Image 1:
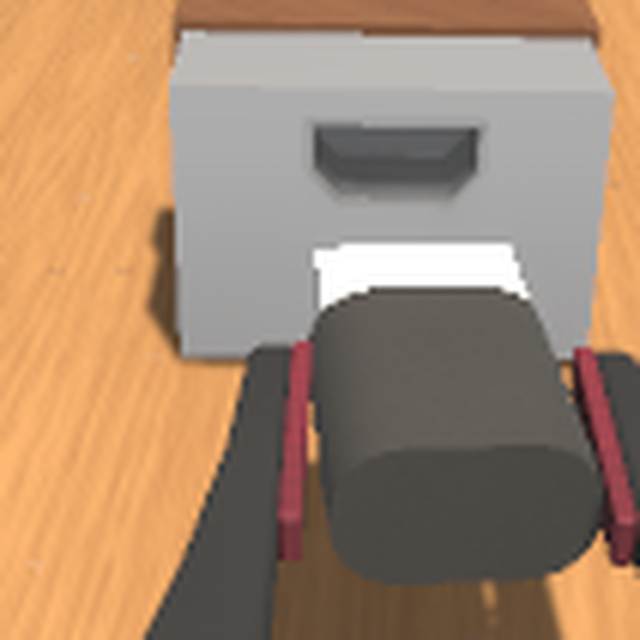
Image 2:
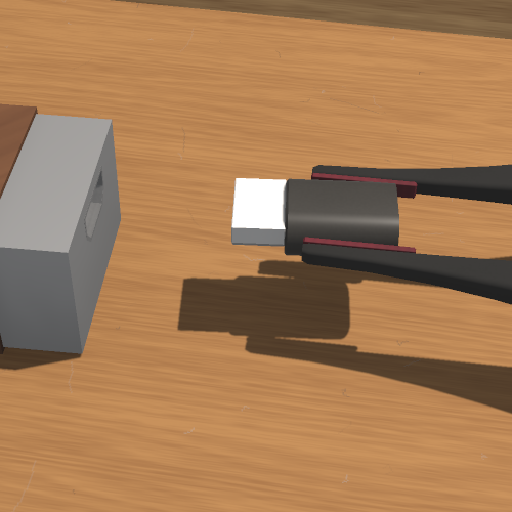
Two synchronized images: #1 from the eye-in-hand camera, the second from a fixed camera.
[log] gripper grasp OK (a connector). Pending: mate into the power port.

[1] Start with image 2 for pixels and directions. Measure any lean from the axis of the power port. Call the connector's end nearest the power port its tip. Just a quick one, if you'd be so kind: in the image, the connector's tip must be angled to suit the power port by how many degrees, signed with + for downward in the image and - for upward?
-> -2°
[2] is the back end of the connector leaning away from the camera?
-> yes
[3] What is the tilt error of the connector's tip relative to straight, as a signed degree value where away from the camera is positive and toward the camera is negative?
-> -3°
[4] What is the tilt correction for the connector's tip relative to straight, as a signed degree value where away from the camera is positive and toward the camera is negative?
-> +3°
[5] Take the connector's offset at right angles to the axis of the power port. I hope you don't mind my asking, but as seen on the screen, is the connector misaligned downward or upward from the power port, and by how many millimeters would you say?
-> Upward, 1 mm
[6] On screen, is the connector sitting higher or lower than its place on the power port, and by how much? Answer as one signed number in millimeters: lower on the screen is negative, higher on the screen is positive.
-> +1 mm
